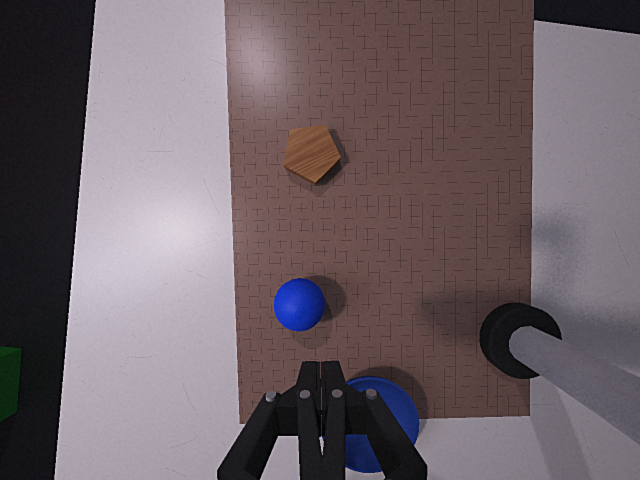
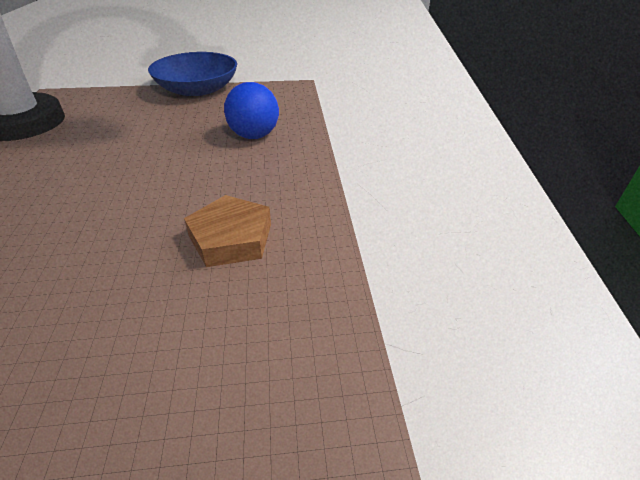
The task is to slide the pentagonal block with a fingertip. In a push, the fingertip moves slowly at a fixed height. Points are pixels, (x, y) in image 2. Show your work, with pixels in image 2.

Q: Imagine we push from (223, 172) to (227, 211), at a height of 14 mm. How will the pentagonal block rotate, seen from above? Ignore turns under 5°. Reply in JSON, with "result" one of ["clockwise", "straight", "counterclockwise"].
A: Center of mass: (230, 229)
The line of the push goes through the center of mass.
That leaves almost no lever to turn it.
Answer: {"result": "straight"}
